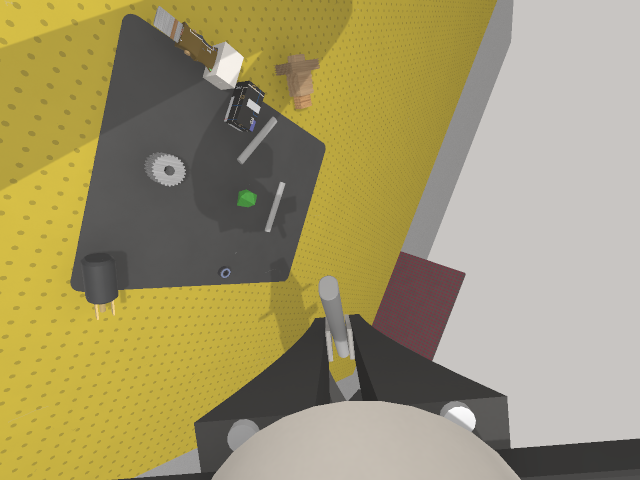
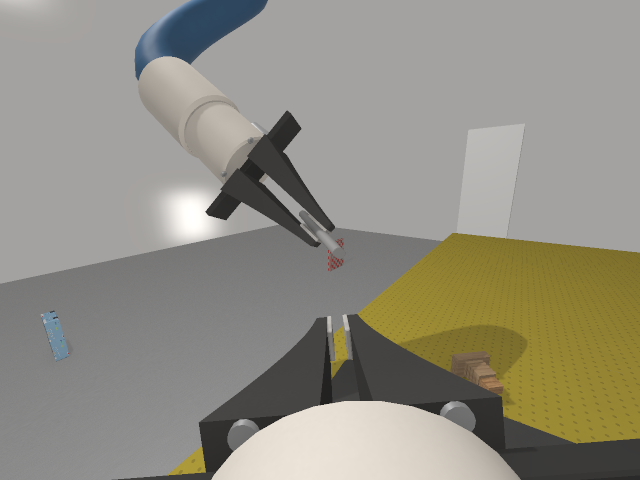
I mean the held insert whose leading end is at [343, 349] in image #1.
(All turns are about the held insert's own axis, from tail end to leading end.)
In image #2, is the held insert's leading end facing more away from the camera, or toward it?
Toward

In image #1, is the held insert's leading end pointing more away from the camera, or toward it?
Away
